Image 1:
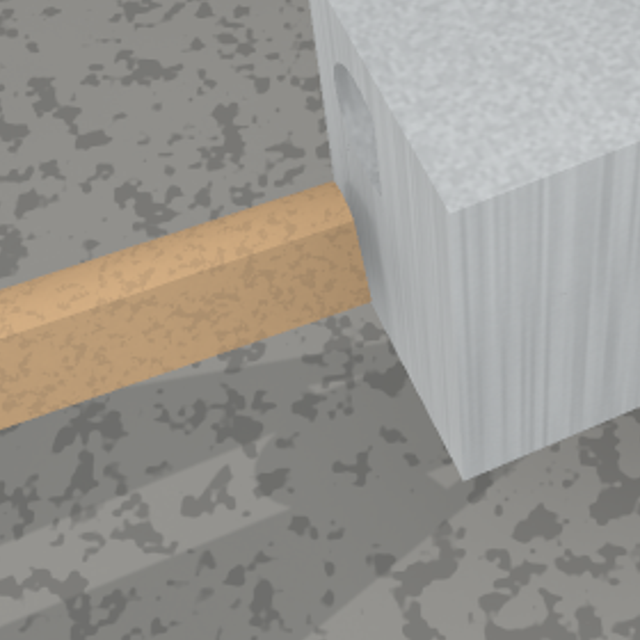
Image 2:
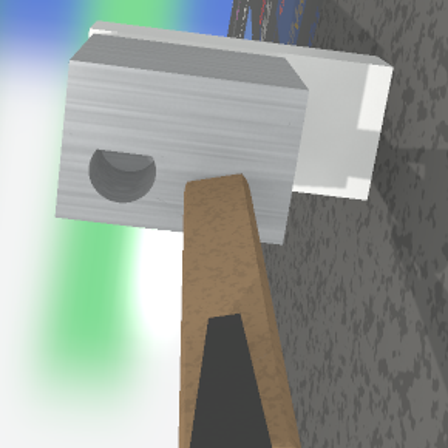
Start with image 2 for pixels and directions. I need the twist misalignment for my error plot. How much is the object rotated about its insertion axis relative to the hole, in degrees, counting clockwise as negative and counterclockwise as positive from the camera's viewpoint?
16.8°
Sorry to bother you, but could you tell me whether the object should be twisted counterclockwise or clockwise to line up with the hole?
Clockwise
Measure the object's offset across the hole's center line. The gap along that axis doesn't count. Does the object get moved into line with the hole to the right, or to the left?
left
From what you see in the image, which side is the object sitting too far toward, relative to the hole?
The right
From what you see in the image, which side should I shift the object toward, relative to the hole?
The left
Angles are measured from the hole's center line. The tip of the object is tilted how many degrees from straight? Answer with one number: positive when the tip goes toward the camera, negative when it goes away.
+2.9°
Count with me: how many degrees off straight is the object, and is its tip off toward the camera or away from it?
2.9 degrees, toward the camera.
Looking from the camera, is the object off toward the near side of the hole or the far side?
Far side
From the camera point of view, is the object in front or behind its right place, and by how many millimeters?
Behind, 3.7 mm
